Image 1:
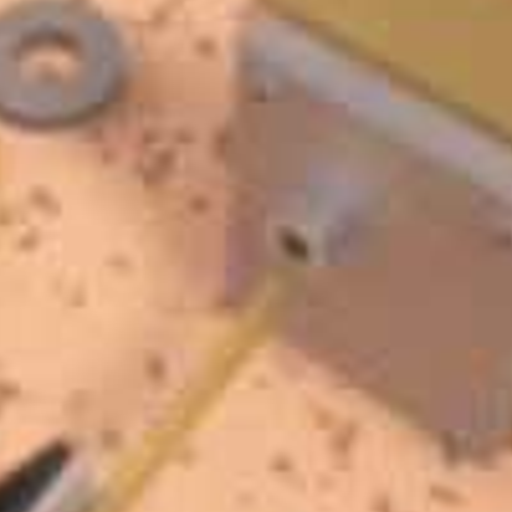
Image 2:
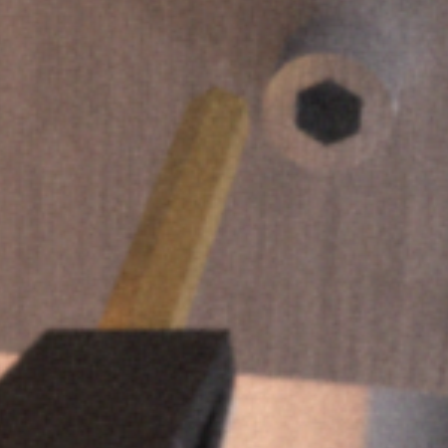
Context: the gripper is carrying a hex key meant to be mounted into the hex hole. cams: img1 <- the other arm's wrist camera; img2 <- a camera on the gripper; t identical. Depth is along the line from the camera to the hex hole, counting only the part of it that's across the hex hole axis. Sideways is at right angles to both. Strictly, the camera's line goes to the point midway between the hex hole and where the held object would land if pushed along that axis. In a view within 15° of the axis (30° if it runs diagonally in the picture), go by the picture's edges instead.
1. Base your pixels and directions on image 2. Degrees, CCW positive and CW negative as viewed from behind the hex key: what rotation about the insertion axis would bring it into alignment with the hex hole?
-6°
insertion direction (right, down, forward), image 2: [-0.02, -0.39, 0.92]
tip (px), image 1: (280, 289)
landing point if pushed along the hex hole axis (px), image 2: (224, 100)
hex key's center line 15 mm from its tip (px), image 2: (178, 227)
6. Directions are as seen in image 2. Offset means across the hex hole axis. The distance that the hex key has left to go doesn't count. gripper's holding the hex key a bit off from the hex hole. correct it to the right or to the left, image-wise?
to the right
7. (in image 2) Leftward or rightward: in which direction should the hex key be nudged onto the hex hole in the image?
Rightward
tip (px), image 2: (219, 113)
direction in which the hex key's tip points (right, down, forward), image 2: [-0.02, -0.44, 0.90]
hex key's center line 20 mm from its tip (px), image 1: (190, 404)
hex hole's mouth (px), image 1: (293, 245)
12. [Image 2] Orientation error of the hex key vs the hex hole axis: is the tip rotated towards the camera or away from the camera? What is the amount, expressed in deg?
3° towards
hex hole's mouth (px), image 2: (327, 112)
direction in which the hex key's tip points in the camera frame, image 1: [0.58, -0.71, 0.40]
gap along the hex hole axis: 2.0 mm
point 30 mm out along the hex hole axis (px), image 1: (141, 415)
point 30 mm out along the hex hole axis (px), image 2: (263, 340)
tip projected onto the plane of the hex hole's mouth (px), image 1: (289, 278)
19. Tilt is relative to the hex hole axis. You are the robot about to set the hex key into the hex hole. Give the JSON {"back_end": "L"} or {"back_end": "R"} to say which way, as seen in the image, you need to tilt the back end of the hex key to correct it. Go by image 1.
{"back_end": "L"}
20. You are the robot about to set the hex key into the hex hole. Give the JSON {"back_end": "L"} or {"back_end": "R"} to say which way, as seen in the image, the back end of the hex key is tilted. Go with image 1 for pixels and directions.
{"back_end": "R"}
